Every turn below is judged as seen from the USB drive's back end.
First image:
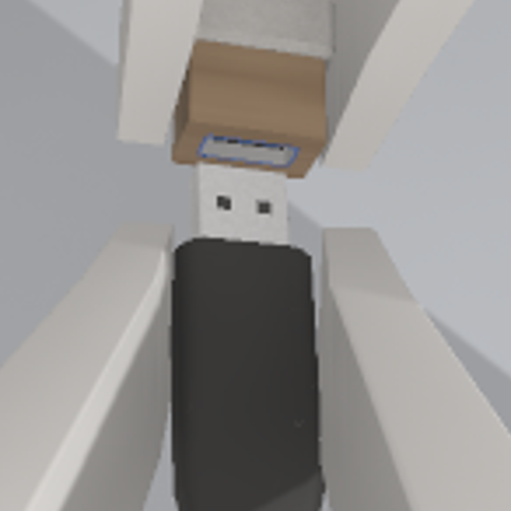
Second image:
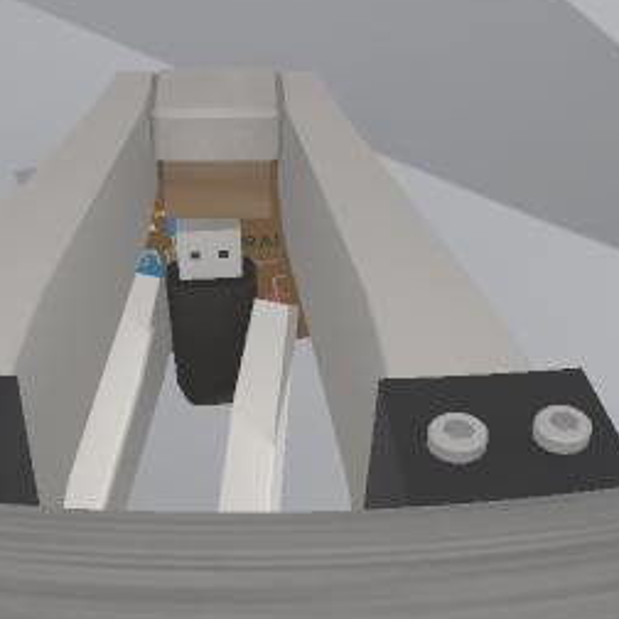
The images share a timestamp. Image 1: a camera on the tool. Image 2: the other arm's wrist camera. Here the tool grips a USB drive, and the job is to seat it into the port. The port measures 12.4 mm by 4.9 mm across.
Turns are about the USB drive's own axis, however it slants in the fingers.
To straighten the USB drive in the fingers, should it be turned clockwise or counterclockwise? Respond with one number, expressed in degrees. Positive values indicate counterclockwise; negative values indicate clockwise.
18
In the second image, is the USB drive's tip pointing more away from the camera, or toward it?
toward
